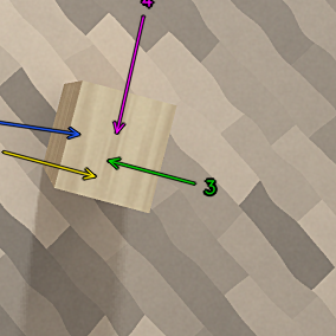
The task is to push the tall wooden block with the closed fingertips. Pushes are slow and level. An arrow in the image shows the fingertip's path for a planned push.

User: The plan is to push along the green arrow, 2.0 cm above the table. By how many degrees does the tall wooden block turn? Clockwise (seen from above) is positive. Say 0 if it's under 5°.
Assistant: 15
